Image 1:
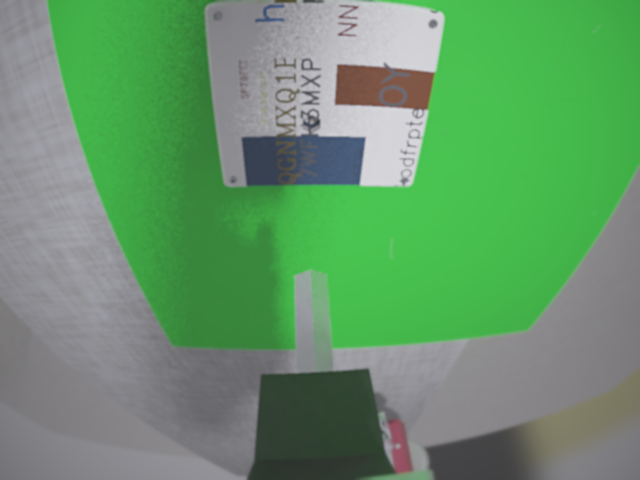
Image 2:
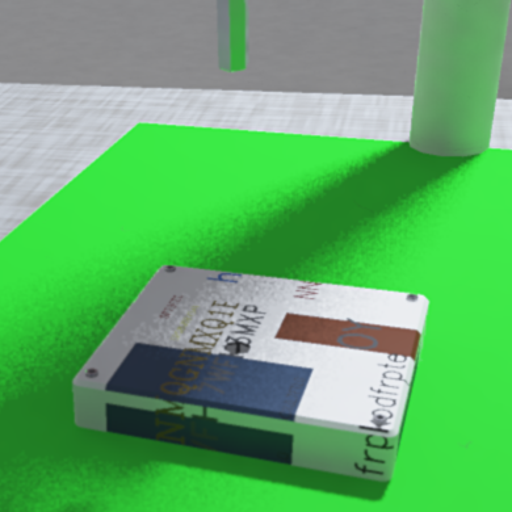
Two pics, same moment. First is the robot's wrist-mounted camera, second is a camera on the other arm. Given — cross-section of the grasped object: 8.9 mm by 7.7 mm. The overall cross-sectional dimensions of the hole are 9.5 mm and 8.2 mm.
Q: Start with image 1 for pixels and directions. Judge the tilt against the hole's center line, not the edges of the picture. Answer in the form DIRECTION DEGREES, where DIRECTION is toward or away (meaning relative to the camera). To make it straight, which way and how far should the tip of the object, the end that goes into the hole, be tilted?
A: away 10

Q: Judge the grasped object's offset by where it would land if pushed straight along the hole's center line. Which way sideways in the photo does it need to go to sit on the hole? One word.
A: right

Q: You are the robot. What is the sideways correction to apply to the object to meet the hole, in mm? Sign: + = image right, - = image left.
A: +3 mm

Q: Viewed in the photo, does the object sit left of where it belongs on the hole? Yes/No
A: Yes
